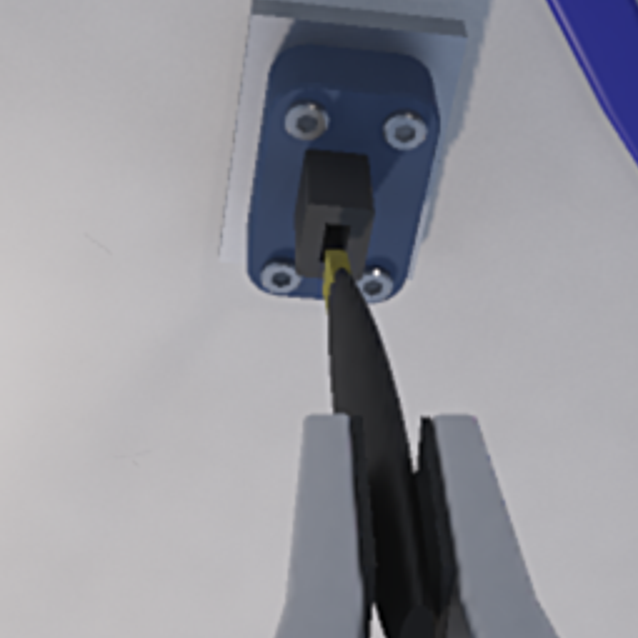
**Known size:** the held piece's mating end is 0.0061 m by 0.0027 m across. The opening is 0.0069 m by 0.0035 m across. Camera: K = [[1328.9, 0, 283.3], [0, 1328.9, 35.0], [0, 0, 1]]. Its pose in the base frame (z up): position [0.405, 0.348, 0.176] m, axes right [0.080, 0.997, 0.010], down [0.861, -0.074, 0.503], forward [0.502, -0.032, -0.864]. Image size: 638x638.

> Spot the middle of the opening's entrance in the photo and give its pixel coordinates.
(334,243)

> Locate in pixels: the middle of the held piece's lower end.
(334,270)

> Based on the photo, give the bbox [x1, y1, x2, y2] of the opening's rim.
[318, 223, 351, 264]

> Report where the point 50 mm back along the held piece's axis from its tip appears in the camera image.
(375,463)

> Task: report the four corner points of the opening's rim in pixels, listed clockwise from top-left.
(325,223), (351,225), (343,264), (318,261)

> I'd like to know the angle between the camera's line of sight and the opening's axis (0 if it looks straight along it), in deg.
39 degrees

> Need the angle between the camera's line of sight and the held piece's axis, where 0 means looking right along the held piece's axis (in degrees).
23 degrees

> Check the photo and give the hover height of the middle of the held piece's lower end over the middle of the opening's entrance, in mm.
3.8 mm

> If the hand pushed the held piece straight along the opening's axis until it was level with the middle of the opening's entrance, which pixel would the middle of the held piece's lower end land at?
(333,252)

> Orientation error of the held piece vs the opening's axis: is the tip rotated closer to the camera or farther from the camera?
Farther

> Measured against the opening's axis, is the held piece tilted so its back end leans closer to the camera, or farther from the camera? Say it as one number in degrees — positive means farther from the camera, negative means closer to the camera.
-17

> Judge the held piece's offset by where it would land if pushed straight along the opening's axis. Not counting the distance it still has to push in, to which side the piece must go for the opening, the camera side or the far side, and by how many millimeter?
To the camera side, 1.5 mm.

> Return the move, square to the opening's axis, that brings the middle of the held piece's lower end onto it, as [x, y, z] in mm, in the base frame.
[-1.5, 0.3, 0.0]

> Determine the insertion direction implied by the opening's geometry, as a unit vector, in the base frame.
[0.00, 0.00, -1.00]

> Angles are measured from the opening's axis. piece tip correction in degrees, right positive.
3

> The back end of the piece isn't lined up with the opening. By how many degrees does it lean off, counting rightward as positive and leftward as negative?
+3°
